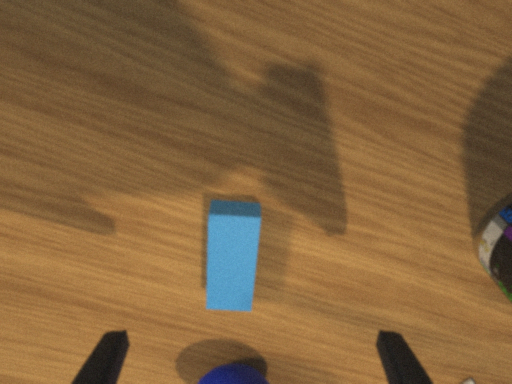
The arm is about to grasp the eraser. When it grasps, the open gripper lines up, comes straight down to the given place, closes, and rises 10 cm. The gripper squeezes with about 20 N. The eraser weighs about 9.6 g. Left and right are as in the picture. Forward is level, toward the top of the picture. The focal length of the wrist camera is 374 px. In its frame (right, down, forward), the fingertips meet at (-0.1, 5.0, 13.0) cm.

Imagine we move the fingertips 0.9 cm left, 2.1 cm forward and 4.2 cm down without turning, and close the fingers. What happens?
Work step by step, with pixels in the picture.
Open fingertips: (128, 219) and (335, 219)
Their height above the table: 0.4 cm
Way in: clear.
The fingers overlap it by 0.7 cm from their tips.
Width at the pads: 2.0 cm
Once gripped, the pads press on it head-on.
Weight: about 9.6 g
Center of mass: (232, 258), 2.0 cm horizontally from the middle of where it's gripped
The pads can hold that.
Answer: It's held firmly, and lifts cleanly.

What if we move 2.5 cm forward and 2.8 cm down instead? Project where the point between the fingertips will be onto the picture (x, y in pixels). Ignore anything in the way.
(253, 230)
